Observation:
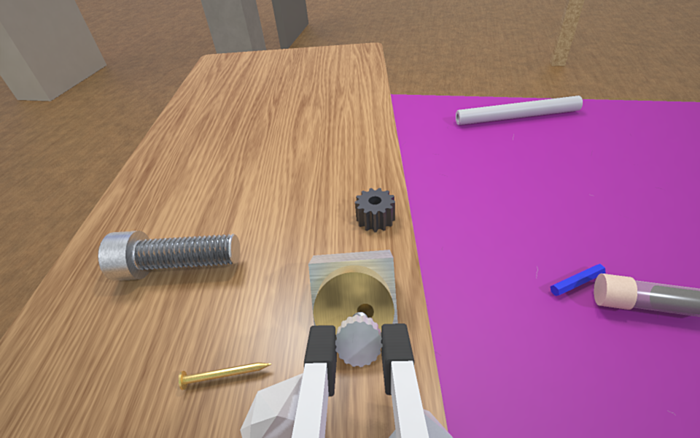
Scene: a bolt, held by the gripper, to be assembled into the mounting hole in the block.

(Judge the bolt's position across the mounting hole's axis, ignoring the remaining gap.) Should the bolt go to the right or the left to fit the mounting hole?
It should go to the right.
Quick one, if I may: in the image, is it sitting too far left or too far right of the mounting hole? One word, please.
left
